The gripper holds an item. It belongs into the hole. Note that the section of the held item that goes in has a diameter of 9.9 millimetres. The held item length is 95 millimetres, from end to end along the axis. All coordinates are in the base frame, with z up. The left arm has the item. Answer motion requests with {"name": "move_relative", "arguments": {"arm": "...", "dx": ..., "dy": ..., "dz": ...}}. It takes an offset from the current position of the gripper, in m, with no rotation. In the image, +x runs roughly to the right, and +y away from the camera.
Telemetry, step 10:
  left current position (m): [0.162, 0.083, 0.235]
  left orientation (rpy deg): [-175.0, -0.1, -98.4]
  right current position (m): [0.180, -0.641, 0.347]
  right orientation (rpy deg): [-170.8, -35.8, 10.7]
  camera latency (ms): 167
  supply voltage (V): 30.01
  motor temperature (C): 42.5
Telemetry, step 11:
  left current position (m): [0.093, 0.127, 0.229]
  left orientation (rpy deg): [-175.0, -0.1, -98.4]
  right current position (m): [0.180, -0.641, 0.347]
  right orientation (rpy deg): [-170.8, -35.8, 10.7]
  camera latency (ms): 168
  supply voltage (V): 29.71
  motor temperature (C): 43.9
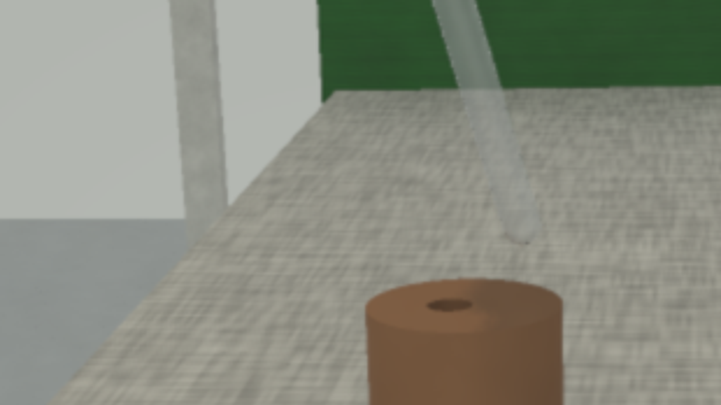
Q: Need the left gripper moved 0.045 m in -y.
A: {"name": "move_relative", "arguments": {"arm": "left", "dx": 0.000, "dy": -0.045, "dz": 0.000}}
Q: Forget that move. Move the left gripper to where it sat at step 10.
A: {"name": "move_relative", "arguments": {"arm": "left", "dx": 0.069, "dy": -0.044, "dz": 0.006}}
